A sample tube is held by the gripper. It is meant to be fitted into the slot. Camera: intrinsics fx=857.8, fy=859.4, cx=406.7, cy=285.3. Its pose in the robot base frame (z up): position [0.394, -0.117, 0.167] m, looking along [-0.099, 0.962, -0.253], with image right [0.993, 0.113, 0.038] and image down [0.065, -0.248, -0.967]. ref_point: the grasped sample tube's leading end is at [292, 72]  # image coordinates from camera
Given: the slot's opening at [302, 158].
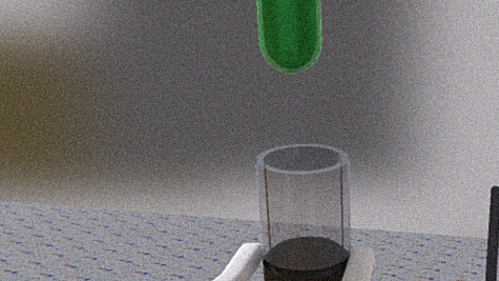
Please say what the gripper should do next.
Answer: It's lined up and straight, so push it straight in.
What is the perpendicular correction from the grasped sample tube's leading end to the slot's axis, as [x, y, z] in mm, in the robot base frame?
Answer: [1.4, -0.6, -0.1]
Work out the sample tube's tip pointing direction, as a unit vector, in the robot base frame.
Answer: [0.00, 0.21, -0.98]
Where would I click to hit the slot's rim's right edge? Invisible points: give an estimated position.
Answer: [341, 157]
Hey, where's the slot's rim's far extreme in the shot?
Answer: [302, 146]
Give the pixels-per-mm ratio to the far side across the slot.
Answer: 1.7
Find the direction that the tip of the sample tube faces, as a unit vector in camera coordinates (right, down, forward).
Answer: [-0.01, 0.89, 0.45]
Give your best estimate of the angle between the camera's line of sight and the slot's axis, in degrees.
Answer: 71
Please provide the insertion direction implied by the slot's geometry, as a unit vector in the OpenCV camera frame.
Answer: [-0.01, 0.89, 0.45]
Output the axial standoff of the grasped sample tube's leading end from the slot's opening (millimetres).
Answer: 16
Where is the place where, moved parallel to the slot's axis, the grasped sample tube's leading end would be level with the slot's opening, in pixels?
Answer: [296, 156]
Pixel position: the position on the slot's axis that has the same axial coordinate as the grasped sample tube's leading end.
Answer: [299, 73]
